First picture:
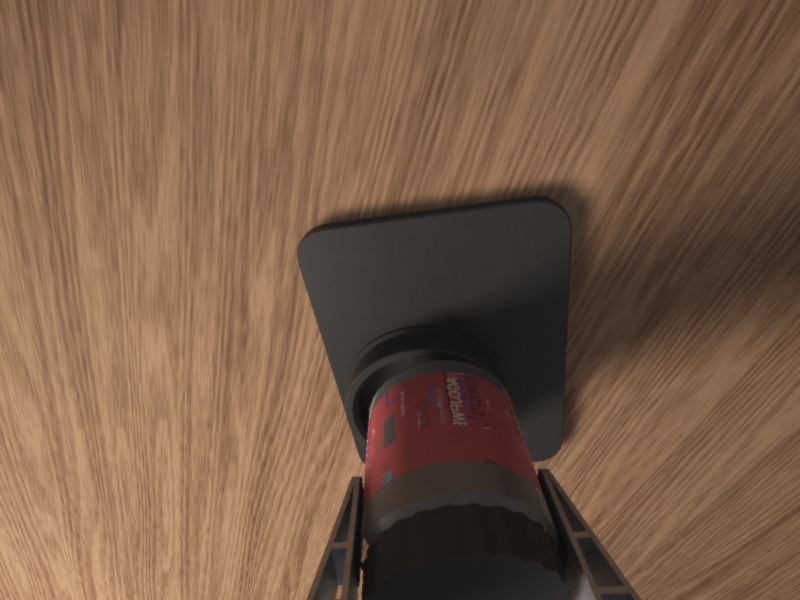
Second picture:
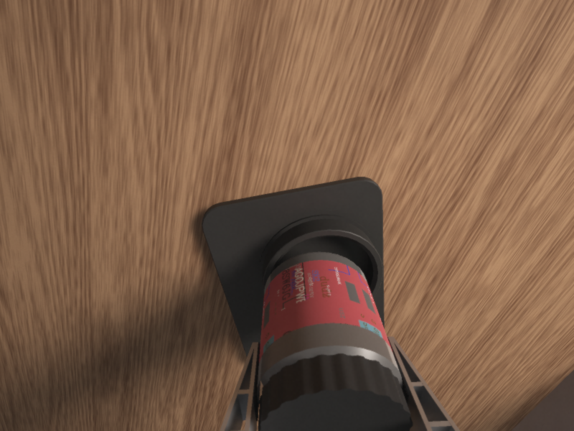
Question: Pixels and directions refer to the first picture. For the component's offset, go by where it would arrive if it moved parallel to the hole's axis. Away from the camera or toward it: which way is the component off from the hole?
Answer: toward
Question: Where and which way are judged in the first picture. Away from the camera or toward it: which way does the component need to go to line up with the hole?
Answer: away
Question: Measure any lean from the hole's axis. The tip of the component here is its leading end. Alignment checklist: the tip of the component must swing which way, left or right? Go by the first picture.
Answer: right
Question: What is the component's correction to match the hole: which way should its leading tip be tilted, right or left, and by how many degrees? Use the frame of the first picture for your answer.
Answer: Right, 4 degrees
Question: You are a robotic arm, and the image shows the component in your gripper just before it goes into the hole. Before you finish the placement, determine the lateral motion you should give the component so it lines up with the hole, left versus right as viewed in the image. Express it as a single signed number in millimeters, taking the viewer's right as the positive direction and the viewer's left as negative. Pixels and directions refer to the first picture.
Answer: -5 mm
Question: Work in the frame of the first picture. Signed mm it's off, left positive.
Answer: -5 mm
